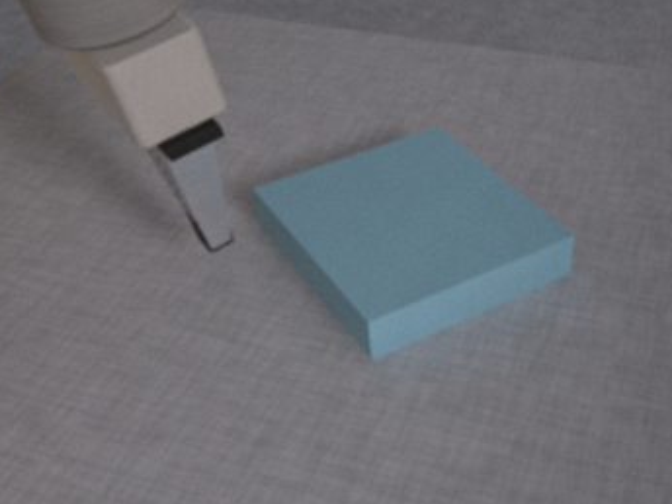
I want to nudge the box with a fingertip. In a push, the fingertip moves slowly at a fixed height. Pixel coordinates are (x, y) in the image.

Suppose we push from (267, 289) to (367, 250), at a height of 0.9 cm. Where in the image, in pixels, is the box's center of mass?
(408, 230)

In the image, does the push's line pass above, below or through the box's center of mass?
Through it

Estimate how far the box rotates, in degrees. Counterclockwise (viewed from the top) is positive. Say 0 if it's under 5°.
0
